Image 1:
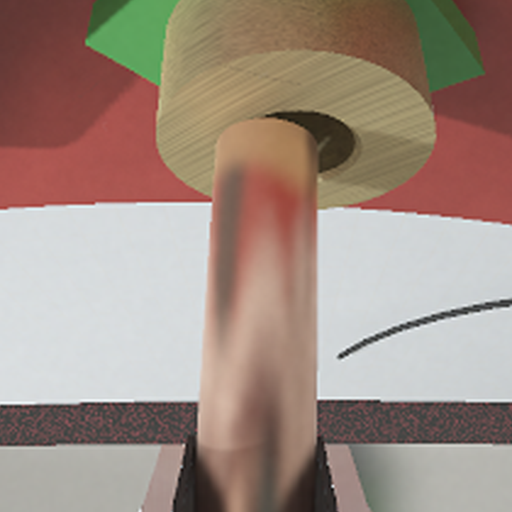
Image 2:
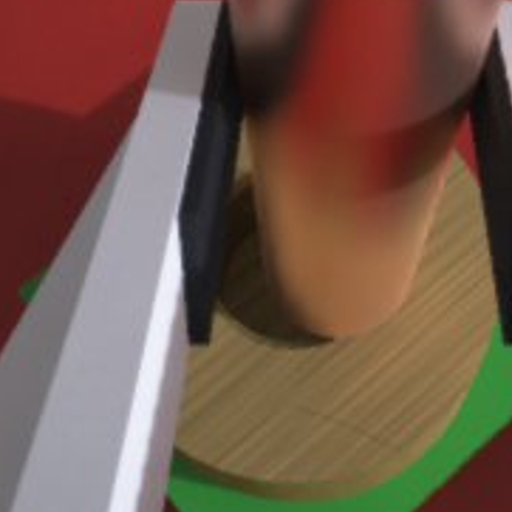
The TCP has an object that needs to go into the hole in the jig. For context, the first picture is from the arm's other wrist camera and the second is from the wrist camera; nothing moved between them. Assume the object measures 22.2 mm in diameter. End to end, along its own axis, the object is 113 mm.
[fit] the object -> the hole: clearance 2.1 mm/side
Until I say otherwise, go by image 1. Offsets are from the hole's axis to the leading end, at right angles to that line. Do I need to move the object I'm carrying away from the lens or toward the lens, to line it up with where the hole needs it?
I need to move it away from the lens.

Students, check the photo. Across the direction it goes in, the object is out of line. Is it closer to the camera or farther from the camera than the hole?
Closer

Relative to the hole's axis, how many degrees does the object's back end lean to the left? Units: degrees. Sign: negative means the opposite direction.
2.0

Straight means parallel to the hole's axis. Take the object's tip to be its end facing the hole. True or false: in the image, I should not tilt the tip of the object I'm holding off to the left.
False

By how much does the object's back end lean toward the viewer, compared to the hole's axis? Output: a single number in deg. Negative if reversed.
1.1

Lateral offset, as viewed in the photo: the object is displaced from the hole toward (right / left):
Left
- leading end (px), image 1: (267, 149)
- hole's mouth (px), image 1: (296, 149)
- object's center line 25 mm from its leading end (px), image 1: (263, 246)
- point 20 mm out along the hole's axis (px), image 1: (299, 225)
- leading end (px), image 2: (338, 262)
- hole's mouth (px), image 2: (295, 251)
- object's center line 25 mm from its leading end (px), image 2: (343, 214)
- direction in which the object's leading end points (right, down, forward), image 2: [-0.04, 0.40, 0.91]
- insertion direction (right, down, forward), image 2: [0.00, 0.42, 0.91]
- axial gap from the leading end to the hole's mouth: 1.3 mm
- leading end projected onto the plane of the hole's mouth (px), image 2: (339, 264)
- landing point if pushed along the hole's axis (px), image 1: (266, 144)
